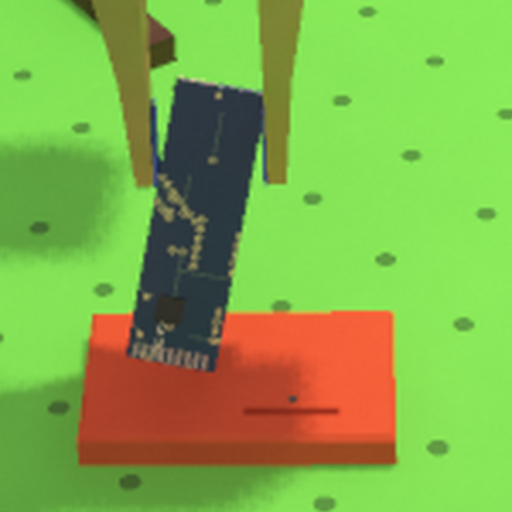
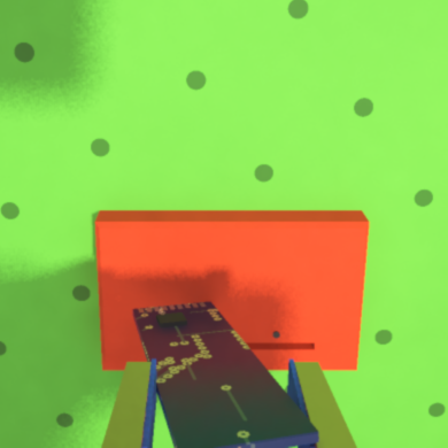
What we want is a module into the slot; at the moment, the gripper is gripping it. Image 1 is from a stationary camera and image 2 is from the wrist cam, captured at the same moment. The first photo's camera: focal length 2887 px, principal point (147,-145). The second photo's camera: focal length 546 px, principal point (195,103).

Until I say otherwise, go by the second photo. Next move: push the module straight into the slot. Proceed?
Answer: No. Tilt the module's tail end 13 degrees left and 17 degrees farther from the camera, pivoting on its tip. Shift the module 26.7 mm right and 15.9 mm farther from the camera. Then guide it straight in.
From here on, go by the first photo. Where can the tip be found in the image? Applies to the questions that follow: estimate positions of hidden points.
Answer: (170,363)
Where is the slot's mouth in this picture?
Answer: (292,411)
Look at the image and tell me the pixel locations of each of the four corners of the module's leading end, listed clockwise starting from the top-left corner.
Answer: (125,354), (215,370), (214,373), (125,357)
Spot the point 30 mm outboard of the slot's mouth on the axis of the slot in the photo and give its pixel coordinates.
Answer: (287,304)
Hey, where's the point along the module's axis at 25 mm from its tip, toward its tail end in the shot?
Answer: (189,261)
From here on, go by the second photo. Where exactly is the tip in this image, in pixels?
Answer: (172,307)
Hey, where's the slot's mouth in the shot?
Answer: (275,346)
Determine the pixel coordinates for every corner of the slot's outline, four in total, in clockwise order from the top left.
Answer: (236,343), (314,343), (314,349), (236,349)
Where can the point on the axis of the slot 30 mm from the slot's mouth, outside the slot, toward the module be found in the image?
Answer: (295,438)
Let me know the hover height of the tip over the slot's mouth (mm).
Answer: 2.4
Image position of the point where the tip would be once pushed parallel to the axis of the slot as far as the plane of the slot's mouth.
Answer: (172,302)
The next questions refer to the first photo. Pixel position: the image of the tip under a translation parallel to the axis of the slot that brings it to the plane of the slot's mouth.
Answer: (170,372)
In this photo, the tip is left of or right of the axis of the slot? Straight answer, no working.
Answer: left
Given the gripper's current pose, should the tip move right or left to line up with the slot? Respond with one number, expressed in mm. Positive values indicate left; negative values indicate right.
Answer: -26.9
